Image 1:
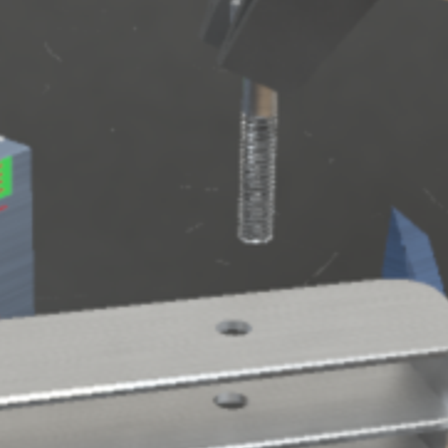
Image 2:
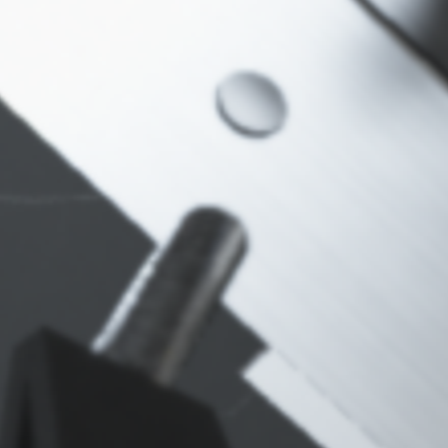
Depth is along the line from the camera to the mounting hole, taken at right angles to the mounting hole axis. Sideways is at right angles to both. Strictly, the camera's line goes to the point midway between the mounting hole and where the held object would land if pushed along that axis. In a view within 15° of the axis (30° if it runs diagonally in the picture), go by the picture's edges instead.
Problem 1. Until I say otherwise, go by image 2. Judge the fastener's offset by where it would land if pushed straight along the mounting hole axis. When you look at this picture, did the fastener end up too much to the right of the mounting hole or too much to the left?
right
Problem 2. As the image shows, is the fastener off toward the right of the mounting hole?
Yes
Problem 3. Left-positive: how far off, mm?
-3 mm
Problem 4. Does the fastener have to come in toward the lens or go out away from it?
in
